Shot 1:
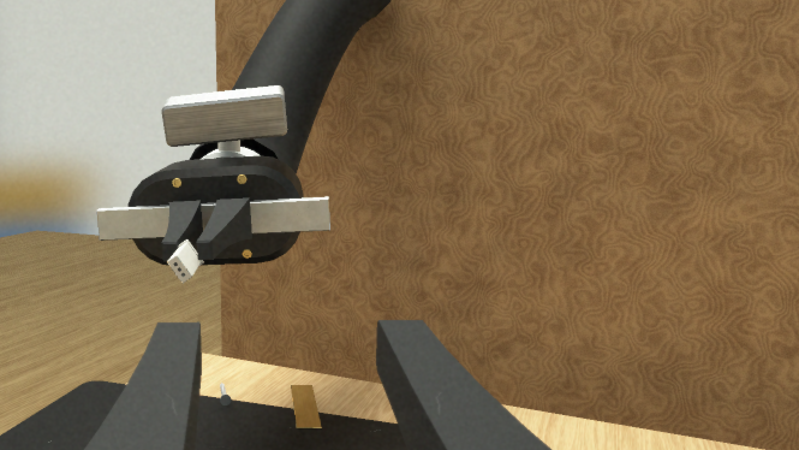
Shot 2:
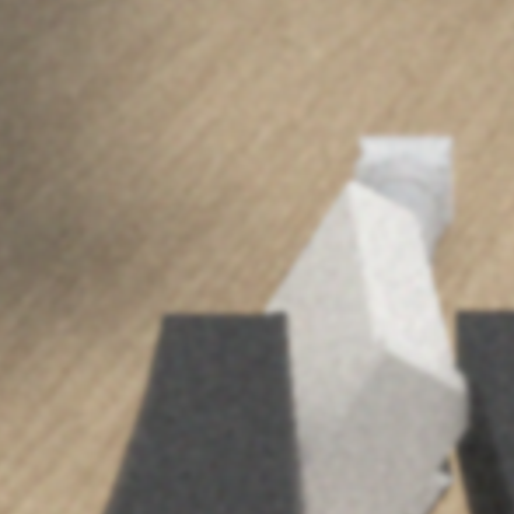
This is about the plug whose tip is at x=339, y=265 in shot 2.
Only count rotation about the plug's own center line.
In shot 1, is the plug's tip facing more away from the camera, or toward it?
Toward
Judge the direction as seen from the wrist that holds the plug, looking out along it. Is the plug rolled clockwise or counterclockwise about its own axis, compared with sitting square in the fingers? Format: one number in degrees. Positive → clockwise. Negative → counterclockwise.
31.9
